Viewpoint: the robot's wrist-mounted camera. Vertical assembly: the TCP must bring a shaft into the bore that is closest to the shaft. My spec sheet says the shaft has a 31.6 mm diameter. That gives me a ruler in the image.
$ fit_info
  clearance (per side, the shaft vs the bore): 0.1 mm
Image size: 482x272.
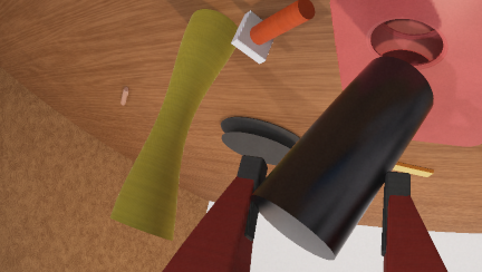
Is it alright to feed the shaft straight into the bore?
No. Tilt the shaft's rear end 22° right and 13° to the far side, pivoting on its tip. Shift the shaft 1 mm right and 3 mm to the near side. Then guide it straight in.

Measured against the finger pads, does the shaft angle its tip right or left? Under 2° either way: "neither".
Right

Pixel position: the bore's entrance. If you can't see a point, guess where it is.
(406, 45)

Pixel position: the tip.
(398, 89)

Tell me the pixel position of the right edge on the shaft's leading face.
(433, 105)

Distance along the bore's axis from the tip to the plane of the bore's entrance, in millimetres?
21 mm

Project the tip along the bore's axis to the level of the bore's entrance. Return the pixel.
(403, 49)

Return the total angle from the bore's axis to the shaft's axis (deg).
26°
